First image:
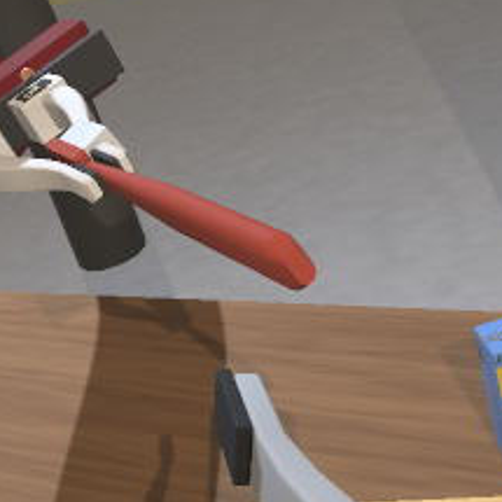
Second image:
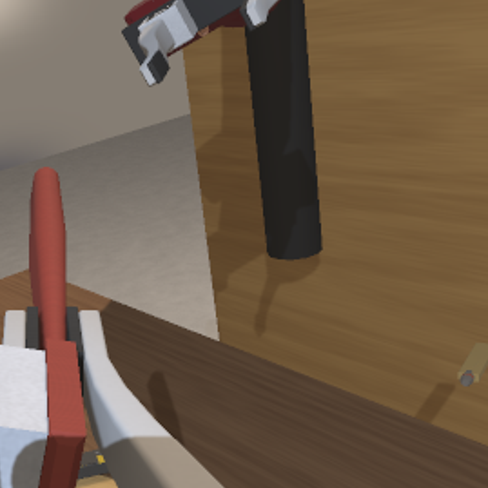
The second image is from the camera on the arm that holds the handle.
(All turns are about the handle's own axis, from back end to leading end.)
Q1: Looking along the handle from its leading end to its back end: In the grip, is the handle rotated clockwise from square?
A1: No
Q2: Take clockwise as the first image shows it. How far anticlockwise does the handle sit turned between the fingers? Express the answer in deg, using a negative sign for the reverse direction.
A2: 9
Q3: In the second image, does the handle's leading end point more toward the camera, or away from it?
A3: Away
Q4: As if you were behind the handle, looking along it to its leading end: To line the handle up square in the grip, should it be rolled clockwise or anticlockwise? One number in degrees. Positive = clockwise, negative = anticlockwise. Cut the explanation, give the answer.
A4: -9
